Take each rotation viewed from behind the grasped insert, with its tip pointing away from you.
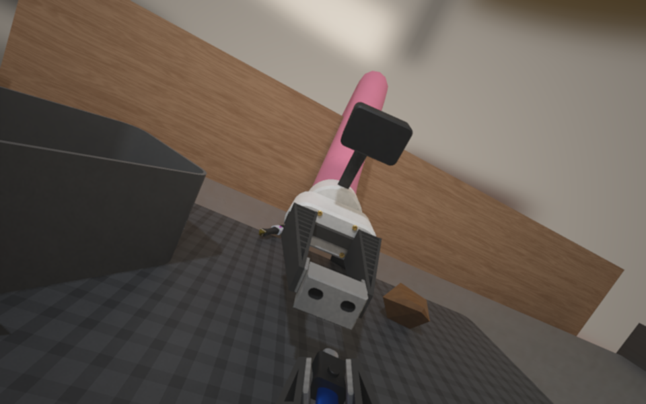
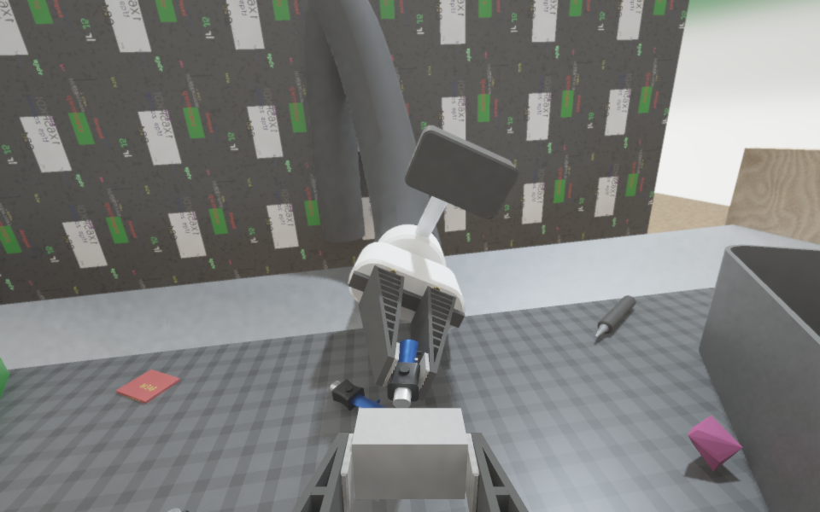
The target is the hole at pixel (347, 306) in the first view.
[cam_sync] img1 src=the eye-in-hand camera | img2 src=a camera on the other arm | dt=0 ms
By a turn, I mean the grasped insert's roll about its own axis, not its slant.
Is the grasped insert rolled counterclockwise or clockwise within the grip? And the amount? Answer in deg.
23.1° clockwise
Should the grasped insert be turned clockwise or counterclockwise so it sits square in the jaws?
Counterclockwise
